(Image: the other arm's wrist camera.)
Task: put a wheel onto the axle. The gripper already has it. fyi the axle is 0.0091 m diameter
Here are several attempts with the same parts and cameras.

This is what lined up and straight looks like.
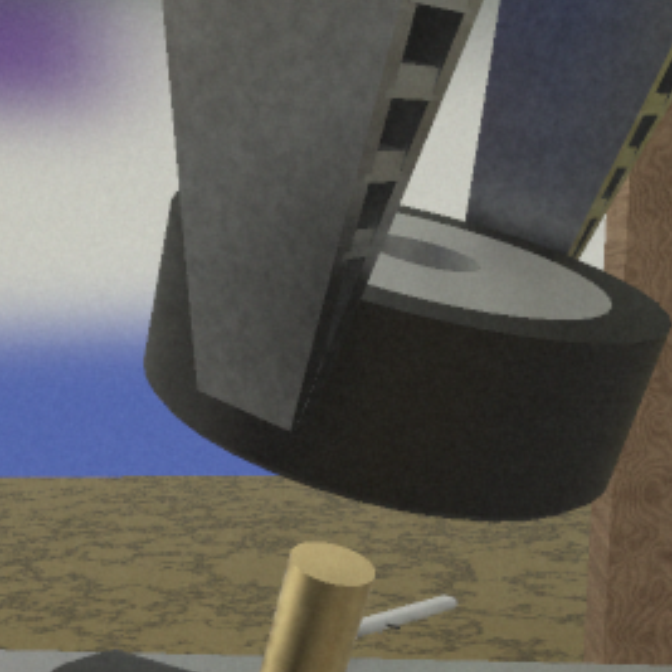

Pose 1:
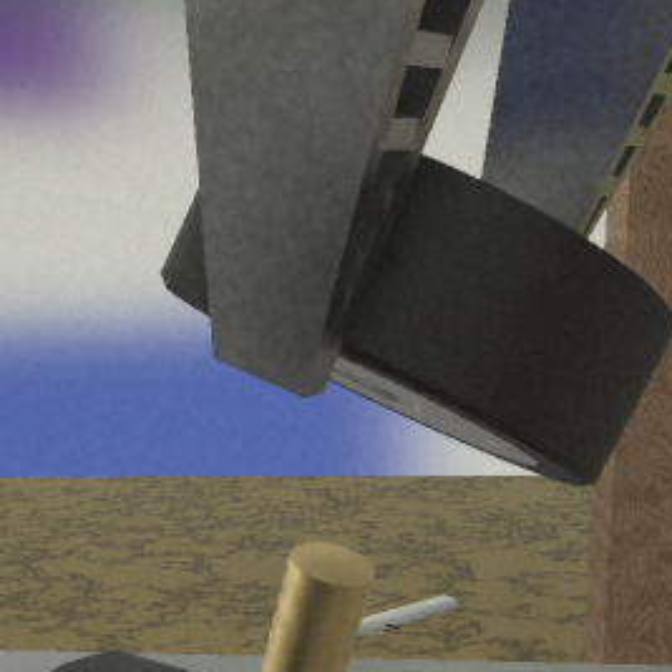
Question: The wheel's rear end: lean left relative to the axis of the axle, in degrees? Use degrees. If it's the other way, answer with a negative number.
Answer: -11
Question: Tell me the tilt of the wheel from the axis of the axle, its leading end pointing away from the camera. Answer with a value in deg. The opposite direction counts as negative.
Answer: -21
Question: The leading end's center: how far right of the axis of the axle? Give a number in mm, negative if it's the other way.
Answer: -0.9
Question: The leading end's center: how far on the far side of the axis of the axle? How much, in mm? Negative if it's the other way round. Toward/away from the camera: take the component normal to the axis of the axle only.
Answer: 0.4
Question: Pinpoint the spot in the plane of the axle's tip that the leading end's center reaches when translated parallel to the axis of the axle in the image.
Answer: (324, 559)
